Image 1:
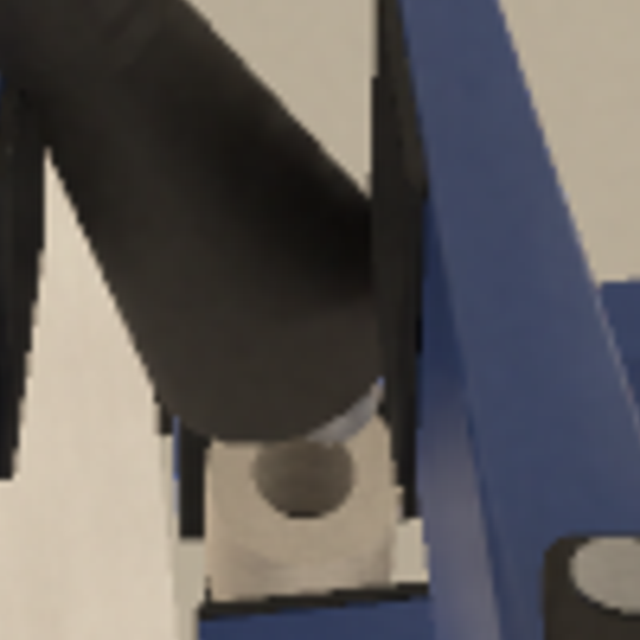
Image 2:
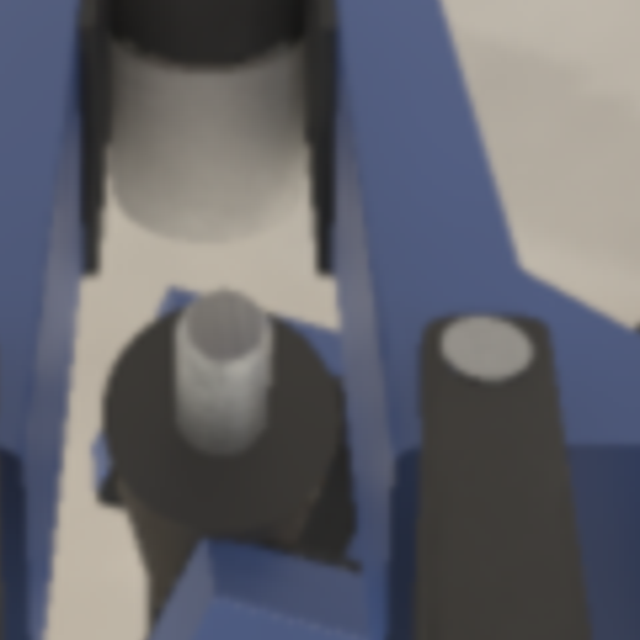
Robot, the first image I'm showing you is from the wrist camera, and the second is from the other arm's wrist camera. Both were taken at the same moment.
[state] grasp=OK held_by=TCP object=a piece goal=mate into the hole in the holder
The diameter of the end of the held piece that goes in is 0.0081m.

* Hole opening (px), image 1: (304, 471)
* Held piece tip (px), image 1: (337, 402)
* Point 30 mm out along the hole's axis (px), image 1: (318, 260)
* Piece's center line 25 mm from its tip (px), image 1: (224, 230)
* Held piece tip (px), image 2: (225, 325)
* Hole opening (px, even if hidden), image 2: (208, 183)
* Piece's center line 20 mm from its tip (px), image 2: (218, 442)
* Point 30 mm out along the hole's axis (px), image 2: (208, 473)
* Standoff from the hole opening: 12.6 mm
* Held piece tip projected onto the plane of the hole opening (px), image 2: (225, 197)
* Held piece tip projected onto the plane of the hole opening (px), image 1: (330, 485)
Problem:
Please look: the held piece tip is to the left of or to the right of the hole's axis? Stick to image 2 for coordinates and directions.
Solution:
Right
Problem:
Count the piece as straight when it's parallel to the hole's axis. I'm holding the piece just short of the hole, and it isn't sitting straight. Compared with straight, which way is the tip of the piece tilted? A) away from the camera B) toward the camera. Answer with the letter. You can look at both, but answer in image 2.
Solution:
B
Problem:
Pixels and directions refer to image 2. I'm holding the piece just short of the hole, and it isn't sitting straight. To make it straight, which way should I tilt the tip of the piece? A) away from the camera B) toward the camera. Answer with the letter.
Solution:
A
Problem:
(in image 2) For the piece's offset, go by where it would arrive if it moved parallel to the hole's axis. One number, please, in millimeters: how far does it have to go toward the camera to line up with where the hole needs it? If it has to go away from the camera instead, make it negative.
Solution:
-2.0 mm
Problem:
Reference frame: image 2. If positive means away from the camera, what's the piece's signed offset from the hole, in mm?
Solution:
-2.0 mm
